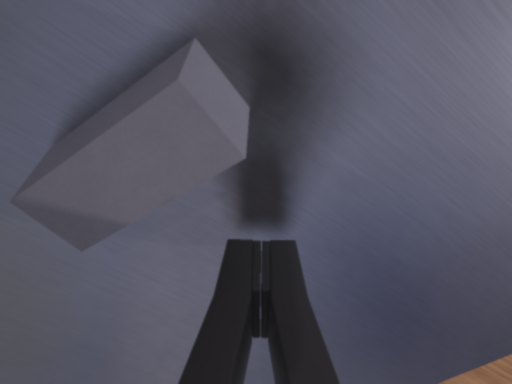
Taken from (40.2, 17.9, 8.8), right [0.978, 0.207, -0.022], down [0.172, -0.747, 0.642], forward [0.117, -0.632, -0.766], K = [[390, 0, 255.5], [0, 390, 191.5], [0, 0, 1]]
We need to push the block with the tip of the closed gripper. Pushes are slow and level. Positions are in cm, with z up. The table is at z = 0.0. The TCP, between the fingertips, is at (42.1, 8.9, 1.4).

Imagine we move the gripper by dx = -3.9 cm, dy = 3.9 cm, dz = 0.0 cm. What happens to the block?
It slides, and turns counterclockwise by about 50° (seen from above).

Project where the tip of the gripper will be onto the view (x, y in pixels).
(128, 130)

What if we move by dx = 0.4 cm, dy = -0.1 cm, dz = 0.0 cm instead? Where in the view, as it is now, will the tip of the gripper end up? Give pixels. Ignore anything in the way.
(273, 270)

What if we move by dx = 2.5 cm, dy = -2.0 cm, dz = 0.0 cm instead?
(320, 314)
